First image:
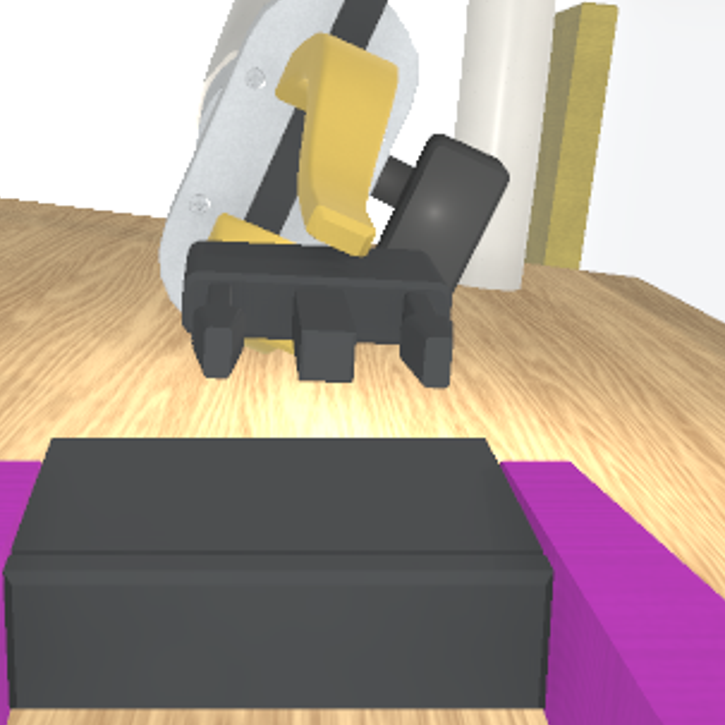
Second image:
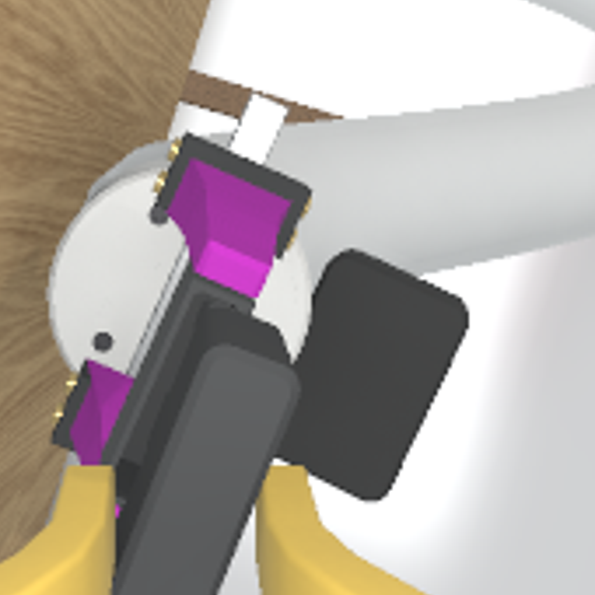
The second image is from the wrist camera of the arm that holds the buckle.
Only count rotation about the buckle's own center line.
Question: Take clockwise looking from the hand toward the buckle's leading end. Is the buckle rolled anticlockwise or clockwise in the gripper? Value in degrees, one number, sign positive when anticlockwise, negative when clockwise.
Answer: -21

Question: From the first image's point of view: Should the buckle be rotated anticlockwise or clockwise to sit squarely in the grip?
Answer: Clockwise
